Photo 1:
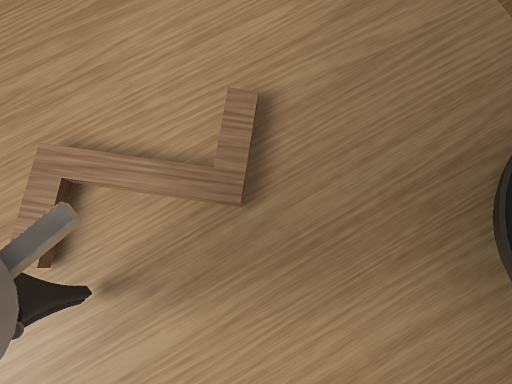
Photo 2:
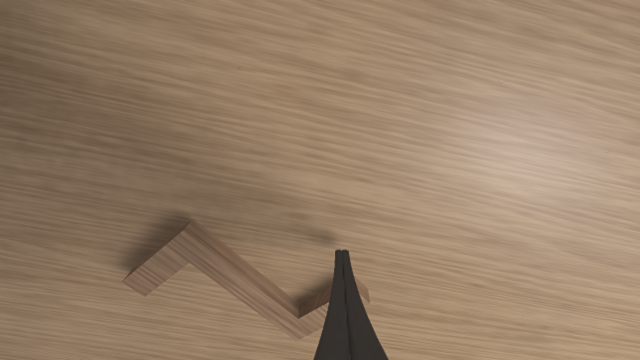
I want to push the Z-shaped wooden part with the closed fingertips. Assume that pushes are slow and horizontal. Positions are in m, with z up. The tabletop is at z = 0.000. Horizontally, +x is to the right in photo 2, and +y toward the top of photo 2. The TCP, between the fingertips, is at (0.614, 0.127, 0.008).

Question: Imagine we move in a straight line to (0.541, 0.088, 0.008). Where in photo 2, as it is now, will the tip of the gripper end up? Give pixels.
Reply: (242, 291)

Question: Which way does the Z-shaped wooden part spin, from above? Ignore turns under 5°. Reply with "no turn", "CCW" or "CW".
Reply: no turn
